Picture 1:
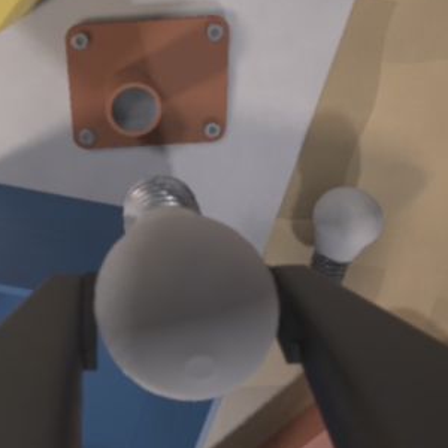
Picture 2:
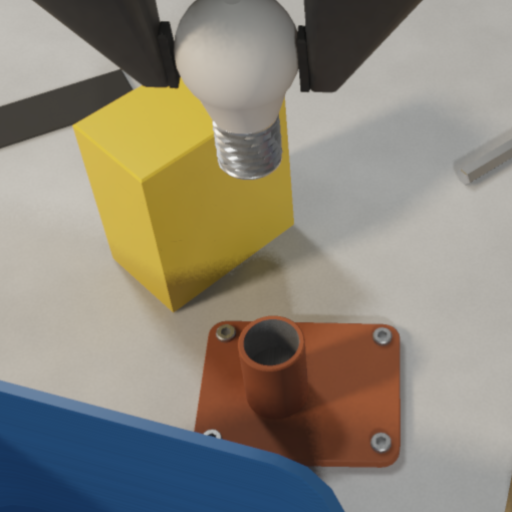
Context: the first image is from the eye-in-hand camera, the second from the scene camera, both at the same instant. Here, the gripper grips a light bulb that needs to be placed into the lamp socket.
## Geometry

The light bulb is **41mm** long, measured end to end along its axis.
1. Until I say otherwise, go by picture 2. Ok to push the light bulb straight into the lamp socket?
Yes. It's lined up and straight, so guide it straight in.
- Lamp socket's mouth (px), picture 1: (134,110)
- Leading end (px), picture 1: (159,206)
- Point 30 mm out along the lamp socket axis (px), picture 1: (141,139)
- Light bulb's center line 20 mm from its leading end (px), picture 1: (174,264)
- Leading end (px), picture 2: (250,158)
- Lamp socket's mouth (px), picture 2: (271,342)
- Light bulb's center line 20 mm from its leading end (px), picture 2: (242,87)
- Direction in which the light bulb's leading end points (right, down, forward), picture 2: [-0.03, 0.63, 0.77]
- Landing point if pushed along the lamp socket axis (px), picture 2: (271,341)
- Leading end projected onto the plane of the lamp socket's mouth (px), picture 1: (134,109)
